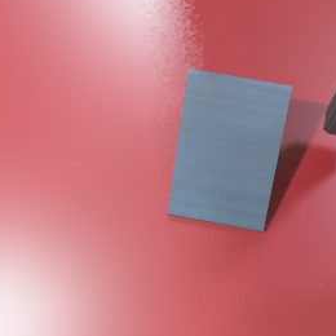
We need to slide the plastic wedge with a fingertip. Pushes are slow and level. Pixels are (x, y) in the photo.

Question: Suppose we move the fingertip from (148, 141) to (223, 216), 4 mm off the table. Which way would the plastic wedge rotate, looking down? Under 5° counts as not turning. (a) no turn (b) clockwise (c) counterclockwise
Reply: c
